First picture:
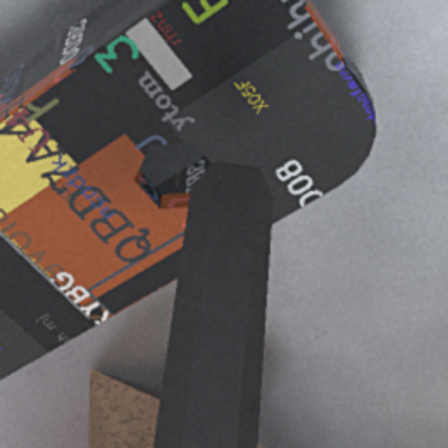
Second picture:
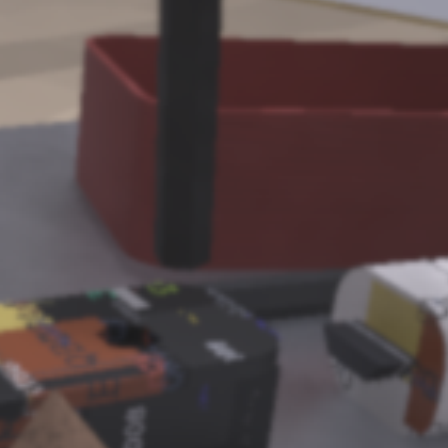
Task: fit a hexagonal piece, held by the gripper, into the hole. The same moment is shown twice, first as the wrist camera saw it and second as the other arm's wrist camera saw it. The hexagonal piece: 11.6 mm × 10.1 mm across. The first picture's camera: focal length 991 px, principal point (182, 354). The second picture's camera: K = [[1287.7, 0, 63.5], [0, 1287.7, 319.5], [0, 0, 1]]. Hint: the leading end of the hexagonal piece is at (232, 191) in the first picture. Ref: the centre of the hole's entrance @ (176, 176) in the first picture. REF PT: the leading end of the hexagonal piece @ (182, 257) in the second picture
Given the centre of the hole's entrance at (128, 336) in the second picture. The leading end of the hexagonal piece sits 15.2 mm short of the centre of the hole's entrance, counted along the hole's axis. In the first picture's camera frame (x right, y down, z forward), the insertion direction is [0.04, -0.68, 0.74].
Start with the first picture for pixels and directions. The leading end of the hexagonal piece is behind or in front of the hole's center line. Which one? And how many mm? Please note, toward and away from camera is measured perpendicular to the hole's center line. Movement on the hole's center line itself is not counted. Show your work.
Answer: The first picture: tip at (232, 191), hole at (176, 176)
The second picture: tip at (182, 257), hole at (128, 336)
Let g be the gap along the axis, d the offset away from the first picture's camera, and s the offset to the right in the first picture
s ≈ 8.3 mm
In the first picture it looks 1.4 mm out along the axis: 0.54 g + 0.84 d - 0.04 s = 1.4
In the second picture it looks 16.6 mm out along the axis: 0.91 g - 0.4 d - 0.05 s = 16.6
Solving: g = 15.3 mm, d = -7.8 mm
Answer: 7.8 mm in front

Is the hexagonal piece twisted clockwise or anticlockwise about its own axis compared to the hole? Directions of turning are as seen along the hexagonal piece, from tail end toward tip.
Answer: Clockwise

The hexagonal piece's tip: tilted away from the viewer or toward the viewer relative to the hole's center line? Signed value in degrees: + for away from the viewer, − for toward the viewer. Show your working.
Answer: If it were straight, the hexagonal piece would be seen about 33° from end-on
It's seen about 41° from end-on
Its tail end leans 41 - 33 = 8° away from the viewer, so its tip points toward the viewer
Answer: -8
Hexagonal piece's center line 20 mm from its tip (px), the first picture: (221, 297)
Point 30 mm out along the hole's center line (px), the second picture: (142, 192)
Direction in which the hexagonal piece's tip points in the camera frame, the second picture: [0.02, 0.86, 0.51]
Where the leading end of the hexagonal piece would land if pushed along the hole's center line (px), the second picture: (174, 327)
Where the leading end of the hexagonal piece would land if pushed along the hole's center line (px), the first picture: (232, 135)

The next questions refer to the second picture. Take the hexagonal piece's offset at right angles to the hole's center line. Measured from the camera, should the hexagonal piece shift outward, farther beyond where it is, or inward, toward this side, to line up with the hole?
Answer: Inward
